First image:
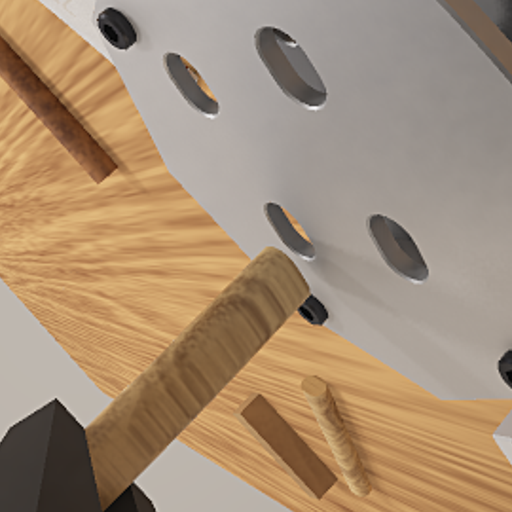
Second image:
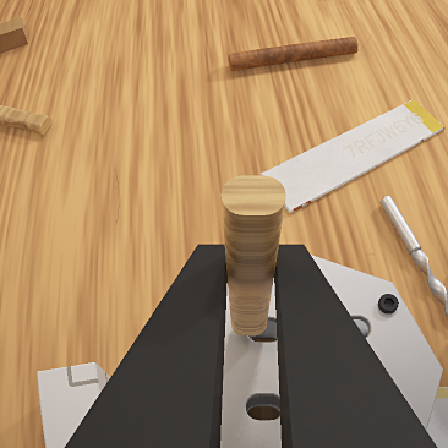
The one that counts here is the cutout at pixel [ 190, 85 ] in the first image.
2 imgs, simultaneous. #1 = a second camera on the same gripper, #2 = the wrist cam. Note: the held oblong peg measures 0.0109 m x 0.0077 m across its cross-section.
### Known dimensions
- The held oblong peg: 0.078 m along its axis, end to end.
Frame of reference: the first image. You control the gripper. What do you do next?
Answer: Tilt the held oblong peg's rear end 4 deg farther from the camera, pivoting on its leading end. Shift the held oblong peg 30 mm up in the image and 13 mm closer to the camera. Then push it straight in.
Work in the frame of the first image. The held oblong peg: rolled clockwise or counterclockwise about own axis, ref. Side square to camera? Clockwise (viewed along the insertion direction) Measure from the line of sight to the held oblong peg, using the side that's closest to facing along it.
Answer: clockwise
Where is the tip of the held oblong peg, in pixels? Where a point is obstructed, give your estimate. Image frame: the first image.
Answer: (286, 272)
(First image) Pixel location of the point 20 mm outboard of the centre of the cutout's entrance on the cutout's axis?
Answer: (90, 172)
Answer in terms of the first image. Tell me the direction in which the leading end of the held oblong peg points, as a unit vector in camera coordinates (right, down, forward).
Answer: [0.71, -0.67, 0.21]
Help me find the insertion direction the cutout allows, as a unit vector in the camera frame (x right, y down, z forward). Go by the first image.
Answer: [0.73, -0.67, 0.15]
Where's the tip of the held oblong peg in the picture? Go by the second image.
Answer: (248, 323)
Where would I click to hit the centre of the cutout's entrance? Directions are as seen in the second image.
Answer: (353, 327)
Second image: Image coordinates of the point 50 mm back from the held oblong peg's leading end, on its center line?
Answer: (251, 260)
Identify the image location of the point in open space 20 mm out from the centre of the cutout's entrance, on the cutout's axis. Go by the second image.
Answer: (365, 304)
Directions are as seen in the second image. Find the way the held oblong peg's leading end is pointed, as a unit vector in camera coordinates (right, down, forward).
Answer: [-0.01, 0.58, 0.81]
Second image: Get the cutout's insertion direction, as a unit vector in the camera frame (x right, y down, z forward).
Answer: [0.00, 0.64, 0.77]
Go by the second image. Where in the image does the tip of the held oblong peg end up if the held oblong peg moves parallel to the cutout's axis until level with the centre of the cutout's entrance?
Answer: (248, 328)
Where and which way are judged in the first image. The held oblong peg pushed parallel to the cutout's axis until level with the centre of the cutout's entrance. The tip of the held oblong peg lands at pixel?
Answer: (303, 255)
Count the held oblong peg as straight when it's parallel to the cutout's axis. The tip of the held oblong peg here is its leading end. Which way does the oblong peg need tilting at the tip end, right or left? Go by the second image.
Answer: Right
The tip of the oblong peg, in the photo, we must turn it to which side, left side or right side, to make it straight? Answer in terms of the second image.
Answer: right
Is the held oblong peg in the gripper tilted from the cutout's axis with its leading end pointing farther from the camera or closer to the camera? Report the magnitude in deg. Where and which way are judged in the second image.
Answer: farther, 4 deg
